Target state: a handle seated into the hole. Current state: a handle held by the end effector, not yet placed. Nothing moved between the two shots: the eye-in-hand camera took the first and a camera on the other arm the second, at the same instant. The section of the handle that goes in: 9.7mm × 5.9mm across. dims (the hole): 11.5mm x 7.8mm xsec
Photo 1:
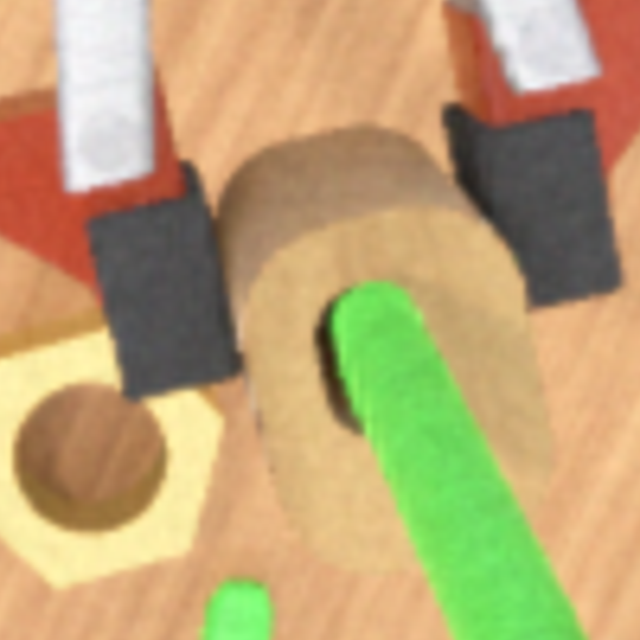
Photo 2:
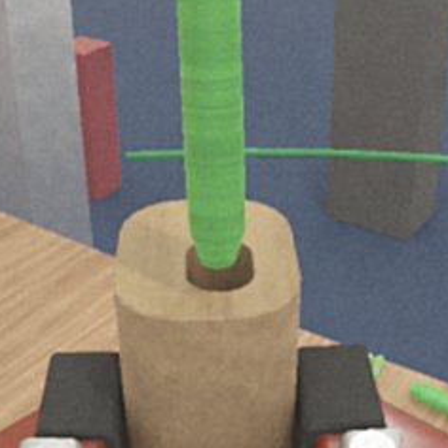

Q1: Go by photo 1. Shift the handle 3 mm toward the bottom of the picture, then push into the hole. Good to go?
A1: No. Swing the handle's rear end 6° toward the top of the picture, pivoting on its leading end. Then make that move, and slide it straight in.
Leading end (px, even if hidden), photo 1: [372, 328]
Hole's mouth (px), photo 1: [373, 361]
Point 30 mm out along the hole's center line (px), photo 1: [427, 474]
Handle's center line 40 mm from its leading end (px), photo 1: [476, 550]
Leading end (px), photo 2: [217, 256]
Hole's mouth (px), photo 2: [219, 264]
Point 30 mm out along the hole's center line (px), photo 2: [214, 2]
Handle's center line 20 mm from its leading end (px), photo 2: [210, 74]
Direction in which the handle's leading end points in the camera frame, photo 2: [0.04, 0.93, 0.38]
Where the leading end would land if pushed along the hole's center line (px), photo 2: [218, 278]
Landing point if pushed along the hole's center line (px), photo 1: [367, 319]
